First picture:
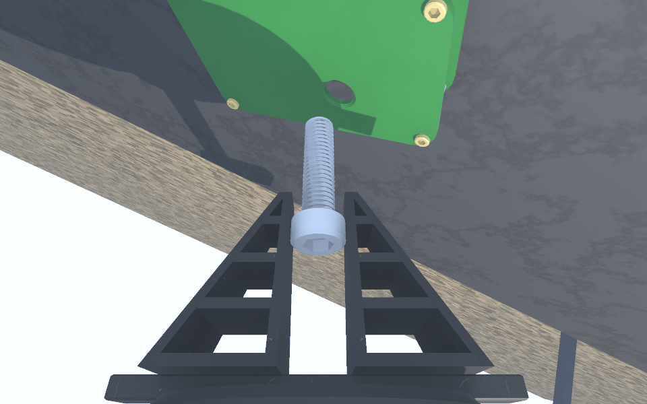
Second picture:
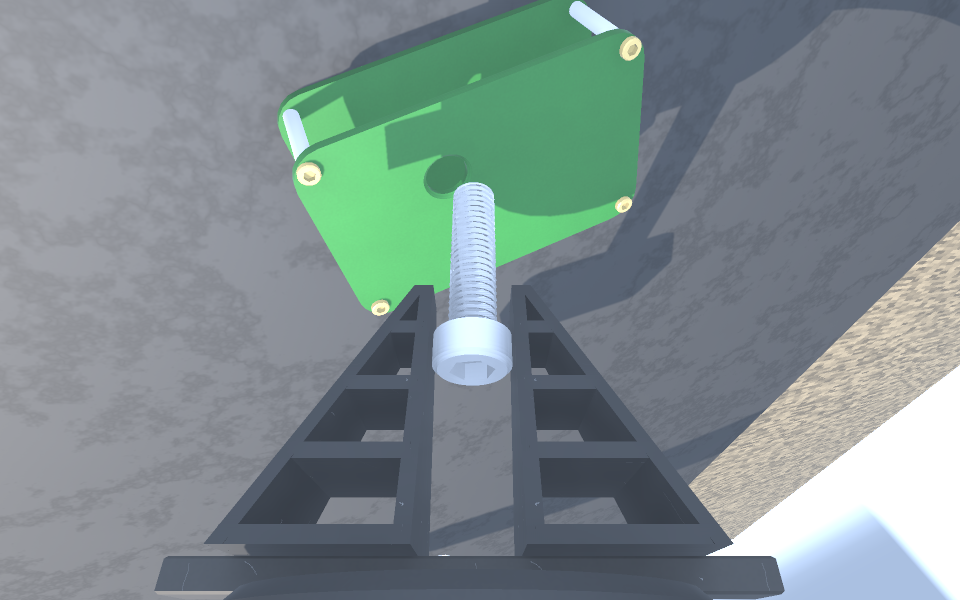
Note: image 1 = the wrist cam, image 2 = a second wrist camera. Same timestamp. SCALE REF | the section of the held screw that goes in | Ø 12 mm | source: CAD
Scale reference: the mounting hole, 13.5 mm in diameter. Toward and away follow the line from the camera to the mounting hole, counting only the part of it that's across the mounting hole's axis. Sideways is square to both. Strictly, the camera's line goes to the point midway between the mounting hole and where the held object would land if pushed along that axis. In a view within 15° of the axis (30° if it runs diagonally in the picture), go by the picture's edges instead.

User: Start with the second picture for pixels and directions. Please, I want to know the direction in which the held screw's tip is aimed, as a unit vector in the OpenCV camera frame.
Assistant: [0.00, -0.83, 0.55]
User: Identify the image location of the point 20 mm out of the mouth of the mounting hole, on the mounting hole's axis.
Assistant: [471, 215]
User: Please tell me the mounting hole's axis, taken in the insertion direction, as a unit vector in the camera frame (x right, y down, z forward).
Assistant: [-0.37, -0.69, 0.63]
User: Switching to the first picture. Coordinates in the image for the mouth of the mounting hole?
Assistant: [338, 94]
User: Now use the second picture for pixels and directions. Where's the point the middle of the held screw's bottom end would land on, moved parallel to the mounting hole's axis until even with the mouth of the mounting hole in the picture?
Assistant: [454, 166]
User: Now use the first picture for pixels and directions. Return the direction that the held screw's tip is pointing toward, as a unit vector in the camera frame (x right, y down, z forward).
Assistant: [0.00, -0.83, 0.55]
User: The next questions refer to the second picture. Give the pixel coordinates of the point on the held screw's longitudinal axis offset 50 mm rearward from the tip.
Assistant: [472, 351]
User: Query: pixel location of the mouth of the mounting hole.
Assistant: [448, 177]
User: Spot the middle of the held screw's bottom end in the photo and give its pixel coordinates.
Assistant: [473, 196]
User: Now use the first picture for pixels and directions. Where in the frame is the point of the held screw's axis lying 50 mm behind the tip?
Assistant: [318, 232]
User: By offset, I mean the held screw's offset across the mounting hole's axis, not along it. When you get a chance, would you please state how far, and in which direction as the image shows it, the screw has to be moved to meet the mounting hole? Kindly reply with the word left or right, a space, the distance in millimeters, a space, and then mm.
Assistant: right 1.3 mm
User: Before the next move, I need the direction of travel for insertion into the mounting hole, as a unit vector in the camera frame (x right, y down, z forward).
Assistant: [0.37, -0.85, 0.39]
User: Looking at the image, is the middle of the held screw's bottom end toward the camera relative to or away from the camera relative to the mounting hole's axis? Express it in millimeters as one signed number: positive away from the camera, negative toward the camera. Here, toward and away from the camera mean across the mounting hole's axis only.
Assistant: 3.8
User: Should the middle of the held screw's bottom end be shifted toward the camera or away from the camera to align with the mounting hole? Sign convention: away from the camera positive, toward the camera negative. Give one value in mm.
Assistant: -3.8
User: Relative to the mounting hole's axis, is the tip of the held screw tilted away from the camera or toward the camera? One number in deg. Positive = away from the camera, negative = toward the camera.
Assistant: 15
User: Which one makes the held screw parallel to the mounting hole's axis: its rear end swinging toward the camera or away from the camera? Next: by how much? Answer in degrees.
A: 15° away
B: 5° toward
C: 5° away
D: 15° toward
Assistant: A
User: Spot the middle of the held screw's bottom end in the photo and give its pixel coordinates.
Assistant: [319, 126]
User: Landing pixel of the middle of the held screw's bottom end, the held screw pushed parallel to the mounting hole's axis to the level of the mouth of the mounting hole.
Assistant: [332, 98]
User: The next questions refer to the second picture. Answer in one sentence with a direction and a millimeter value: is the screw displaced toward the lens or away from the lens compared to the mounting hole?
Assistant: It is displaced 2.1 mm toward the lens.
